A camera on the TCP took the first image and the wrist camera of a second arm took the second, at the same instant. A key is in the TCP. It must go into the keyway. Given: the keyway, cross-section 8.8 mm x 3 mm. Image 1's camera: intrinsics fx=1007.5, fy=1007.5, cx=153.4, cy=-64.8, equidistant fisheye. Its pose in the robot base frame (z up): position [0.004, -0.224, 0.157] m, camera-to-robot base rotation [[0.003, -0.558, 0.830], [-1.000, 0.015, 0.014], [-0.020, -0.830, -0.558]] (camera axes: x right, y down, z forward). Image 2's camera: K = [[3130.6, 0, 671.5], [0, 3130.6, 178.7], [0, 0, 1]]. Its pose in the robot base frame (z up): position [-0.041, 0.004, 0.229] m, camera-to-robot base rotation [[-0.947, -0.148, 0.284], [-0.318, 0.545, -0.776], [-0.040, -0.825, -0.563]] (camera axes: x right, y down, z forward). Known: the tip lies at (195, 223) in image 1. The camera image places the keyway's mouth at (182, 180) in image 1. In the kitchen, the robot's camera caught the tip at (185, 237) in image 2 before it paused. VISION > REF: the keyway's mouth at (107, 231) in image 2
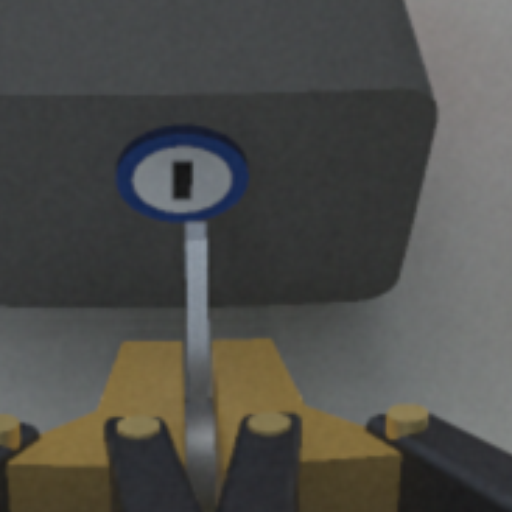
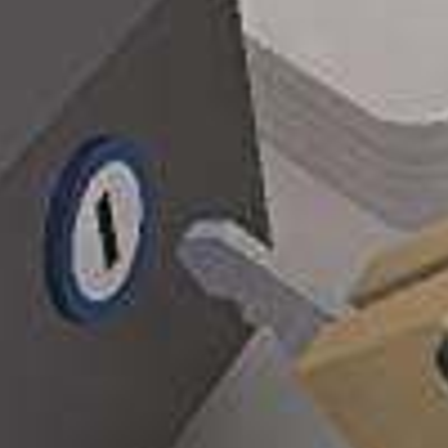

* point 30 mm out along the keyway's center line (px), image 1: (186, 350)
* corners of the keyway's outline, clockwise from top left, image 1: (171, 160), (192, 160), (192, 199), (172, 200)
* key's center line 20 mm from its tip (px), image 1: (197, 362)
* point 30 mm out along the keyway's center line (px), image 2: (374, 277)
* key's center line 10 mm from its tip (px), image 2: (265, 292)
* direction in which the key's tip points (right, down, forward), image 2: [-0.82, -0.57, -0.07]
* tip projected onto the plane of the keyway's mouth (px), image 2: (115, 225)
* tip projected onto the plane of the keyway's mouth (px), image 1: (194, 182)

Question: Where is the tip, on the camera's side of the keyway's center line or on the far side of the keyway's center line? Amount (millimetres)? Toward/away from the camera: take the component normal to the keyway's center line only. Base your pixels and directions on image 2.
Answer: 1.7 mm to the far side

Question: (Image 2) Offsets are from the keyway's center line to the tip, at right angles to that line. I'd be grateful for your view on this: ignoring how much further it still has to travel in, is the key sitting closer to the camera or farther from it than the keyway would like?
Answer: farther

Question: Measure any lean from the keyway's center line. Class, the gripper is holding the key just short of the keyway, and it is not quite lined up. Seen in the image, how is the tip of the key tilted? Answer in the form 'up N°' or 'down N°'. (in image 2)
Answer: up 25°

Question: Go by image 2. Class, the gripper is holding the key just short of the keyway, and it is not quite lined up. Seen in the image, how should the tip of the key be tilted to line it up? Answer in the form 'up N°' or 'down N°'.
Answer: down 25°

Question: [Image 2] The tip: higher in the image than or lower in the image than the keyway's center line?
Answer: higher

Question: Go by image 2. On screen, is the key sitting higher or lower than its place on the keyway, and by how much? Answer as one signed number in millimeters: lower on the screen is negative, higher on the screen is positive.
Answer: +0.7 mm

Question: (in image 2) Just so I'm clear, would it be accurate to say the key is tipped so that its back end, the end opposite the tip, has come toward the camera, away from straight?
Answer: No

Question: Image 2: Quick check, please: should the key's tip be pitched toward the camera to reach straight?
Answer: No
